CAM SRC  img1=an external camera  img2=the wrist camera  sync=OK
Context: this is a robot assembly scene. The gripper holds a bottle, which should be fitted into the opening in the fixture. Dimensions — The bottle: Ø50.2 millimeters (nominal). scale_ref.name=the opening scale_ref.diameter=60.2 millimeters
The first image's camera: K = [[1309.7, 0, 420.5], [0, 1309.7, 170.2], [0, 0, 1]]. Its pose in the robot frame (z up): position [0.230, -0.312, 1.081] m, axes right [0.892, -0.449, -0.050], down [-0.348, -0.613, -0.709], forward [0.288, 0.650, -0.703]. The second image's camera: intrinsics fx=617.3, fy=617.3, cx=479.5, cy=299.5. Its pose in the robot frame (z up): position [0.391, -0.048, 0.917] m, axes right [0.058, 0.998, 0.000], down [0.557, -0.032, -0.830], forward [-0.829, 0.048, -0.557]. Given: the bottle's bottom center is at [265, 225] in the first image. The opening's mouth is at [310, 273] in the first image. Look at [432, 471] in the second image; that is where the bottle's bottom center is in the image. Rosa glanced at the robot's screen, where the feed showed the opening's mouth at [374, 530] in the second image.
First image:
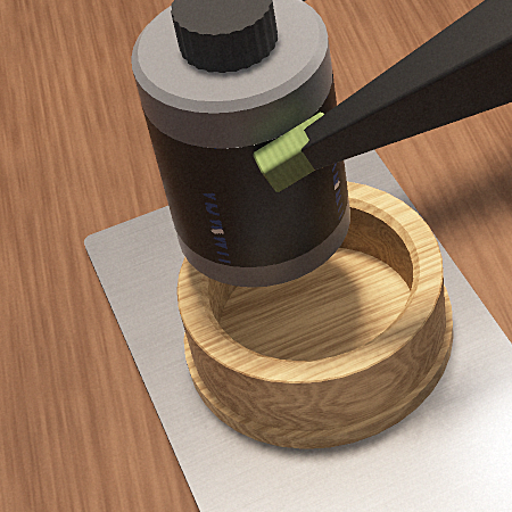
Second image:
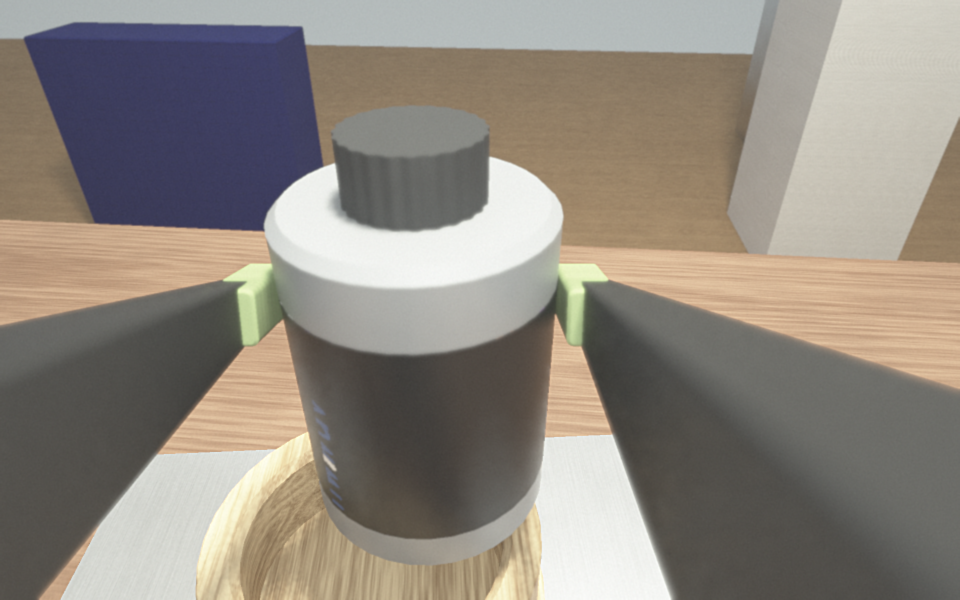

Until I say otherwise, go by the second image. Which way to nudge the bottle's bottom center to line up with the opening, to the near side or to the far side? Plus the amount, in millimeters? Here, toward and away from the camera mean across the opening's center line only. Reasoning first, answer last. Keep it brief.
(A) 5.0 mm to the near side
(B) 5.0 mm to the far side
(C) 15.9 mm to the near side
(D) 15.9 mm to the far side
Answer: The second image: bottom at [432, 471], opening at [374, 530]
The first image: bottom at [265, 225], opening at [310, 273]
Let g be the gap along the axis, d the offset away from the second image's camera, and s the offset to the right in the second image
s ≈ 14.8 mm
In the second image it looks 9.6 mm out along the axis: 0.6 g + 0.8 d - 0.06 s = 9.6
In the first image it looks 15.9 mm out along the axis: 0.66 g - 0.3 d + 0.69 s = 15.9
Solving: g = 10.9 mm, d = 5.0 mm
Answer: A
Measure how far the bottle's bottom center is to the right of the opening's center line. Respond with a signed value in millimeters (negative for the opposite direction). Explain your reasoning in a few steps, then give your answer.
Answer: Bottom at [432, 471], opening at [374, 530]
Gap along the axis ≈ 11.0 mm
Pushed straight in, it lands at [434, 502]
Its miss has a component of 63.2 px right
Scale that way ≈ 4.27 px/mm
Offset = 63.2 / 4.27 = 14.8 mm
Answer: 14.8
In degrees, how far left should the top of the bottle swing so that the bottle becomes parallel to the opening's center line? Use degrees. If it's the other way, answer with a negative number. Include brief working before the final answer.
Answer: Bottom at [432, 471]
50 mm back along its center line: [421, 291]
If it were straight, that would be at [421, 291]
The difference has a component of 0.0 px left
At about 5.35 px/mm, that's 0.0 / 5.35 = 0.0 mm
Its top leans asin(0.0 / 50) = 0° that way
Answer: 0
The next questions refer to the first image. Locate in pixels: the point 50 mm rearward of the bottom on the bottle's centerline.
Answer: [239, 96]
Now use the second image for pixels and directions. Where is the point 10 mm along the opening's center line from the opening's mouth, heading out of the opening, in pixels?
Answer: [369, 502]
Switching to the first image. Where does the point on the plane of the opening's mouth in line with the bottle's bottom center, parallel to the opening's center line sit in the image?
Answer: [270, 250]
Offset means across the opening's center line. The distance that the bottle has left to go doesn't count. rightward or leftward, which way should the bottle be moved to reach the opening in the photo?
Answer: rightward
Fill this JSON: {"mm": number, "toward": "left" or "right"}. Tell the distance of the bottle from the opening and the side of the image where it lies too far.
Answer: {"mm": 10.3, "toward": "left"}
